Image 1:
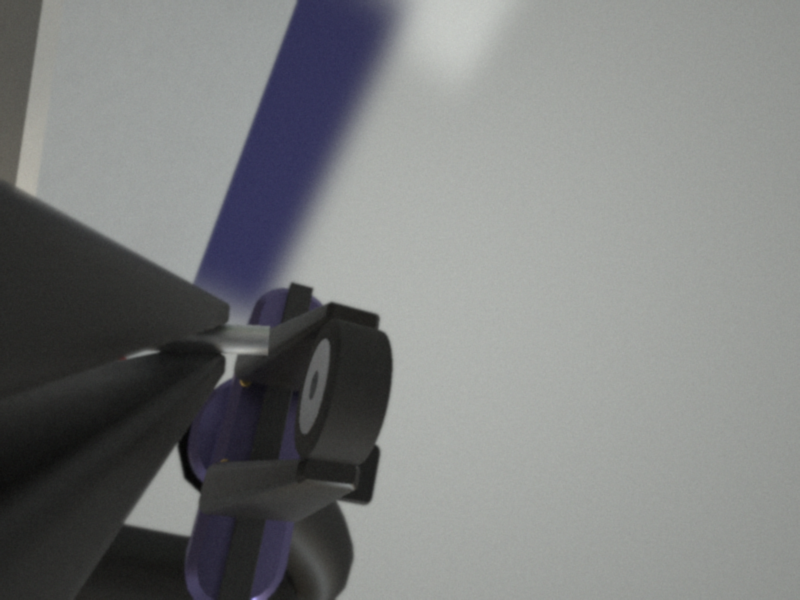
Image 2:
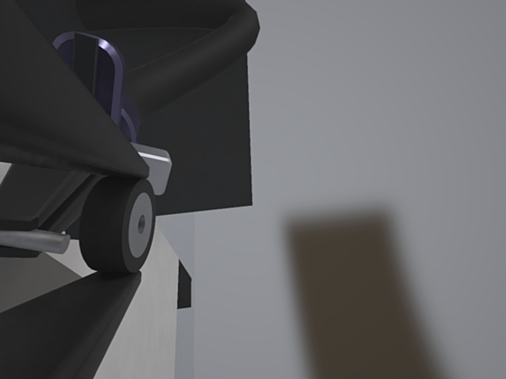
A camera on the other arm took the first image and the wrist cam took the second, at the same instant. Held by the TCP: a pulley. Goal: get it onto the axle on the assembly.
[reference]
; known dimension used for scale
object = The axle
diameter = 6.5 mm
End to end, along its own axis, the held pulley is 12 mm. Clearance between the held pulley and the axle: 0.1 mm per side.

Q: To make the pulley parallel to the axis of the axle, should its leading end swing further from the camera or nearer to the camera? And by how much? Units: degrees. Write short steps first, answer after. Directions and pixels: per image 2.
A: If it were straight, the pulley would be seen about 75° from end-on
It's seen about 65° from end-on
Its rear end leans 75 - 65 = 10° nearer to the camera, so its leading end points further from the camera
Answer: 10° nearer
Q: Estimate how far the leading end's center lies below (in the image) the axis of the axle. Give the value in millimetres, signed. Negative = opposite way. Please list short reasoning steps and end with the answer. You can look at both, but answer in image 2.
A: Leading end at (104, 222), axle at (65, 244)
Gap along the axis ≈ 10.4 mm
Pushed straight on, it lands at (70, 216)
Its miss has a component of 29.0 px toward the top of the picture
Scale that way ≈ 3.16 px/mm
Offset = 29.0 / 3.16 = 9.2 mm
Answer: -9.2
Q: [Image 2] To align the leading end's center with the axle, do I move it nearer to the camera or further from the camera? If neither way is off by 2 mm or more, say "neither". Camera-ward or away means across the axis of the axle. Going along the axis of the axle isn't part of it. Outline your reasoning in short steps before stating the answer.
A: Image 2: leading end at (104, 222), axle at (65, 244)
Image 1: leading end at (313, 385), axle at (268, 340)
Let g be the gap along the axis, d the offset away from image 2's camera, and s the offset downward in image 2
s ≈ -9.2 mm
In image 2 it looks 8.6 mm out along the axis: 0.94 g + 0.34 d + 0.01 s = 8.6
In image 1 it looks 9.5 mm across the axis (down is positive): -0.47 d - 0.88 s = 9.5
Solving: g = 10.3 mm, d = -3.0 mm
Answer: Further
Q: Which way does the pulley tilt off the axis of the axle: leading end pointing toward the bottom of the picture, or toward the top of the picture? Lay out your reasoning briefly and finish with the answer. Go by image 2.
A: Leading end at (104, 222)
10 mm back along its center line: (134, 224)
If it were straight, that would be at (135, 227)
The difference has a component of 3.3 px toward the top of the picture
At about 2.99 px/mm, that's 3.3 / 2.99 = 1.1 mm
Its rear end leans asin(1.1 / 10) = 6° that way, so its leading end points toward the bottom of the picture
Answer: Down
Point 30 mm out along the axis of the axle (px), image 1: (397, 346)
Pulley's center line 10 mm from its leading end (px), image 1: (355, 393)
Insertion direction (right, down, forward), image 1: [-0.96, -0.07, -0.27]
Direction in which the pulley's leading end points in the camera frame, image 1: [-0.90, -0.26, -0.35]
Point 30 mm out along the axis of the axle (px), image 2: (157, 259)
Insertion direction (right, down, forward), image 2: [-0.96, -0.21, -0.19]
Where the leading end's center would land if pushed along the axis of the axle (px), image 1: (265, 384)
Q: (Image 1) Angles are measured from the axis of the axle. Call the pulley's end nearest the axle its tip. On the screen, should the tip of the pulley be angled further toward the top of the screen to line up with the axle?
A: No
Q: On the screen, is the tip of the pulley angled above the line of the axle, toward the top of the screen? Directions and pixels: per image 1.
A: Yes
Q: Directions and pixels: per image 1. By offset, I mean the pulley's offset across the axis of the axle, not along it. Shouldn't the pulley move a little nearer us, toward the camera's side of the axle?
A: No
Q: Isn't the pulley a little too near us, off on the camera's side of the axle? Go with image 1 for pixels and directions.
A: Yes
